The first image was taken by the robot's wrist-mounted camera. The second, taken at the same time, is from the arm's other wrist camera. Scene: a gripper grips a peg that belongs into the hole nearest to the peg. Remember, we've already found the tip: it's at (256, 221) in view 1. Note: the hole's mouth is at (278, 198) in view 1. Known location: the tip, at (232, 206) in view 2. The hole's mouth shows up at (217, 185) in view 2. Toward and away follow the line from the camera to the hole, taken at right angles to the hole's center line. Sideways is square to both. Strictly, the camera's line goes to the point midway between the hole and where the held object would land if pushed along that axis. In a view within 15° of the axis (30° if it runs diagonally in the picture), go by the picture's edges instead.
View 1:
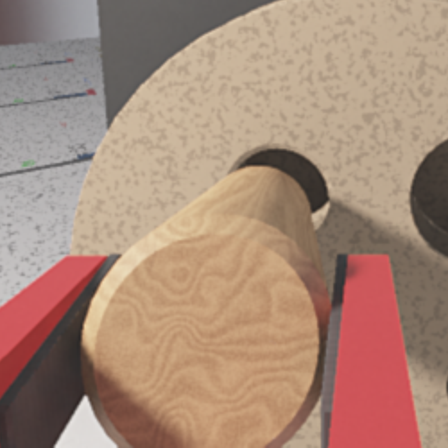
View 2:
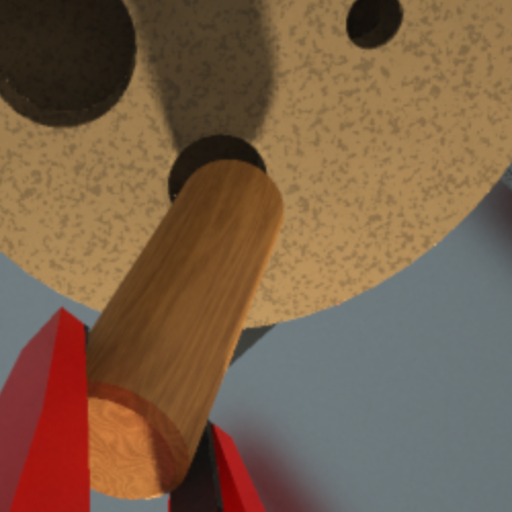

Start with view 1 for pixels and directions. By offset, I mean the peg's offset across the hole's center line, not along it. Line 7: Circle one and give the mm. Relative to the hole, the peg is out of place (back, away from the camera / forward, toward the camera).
Back, away from the camera, 2 mm
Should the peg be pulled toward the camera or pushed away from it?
pulled
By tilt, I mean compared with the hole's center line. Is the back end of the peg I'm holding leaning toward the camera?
Yes.
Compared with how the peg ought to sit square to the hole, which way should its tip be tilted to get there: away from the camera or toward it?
Toward it
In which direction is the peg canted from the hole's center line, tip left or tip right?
Left
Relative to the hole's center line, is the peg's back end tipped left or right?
Right
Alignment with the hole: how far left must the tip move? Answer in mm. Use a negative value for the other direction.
-2
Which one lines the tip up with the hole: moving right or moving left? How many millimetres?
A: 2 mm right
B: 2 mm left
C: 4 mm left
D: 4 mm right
A
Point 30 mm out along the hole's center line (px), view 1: (250, 251)
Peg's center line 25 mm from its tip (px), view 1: (250, 237)
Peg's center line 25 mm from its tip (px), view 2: (210, 250)
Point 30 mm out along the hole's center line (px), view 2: (231, 227)
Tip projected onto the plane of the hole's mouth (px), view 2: (227, 189)
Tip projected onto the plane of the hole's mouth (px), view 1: (268, 201)
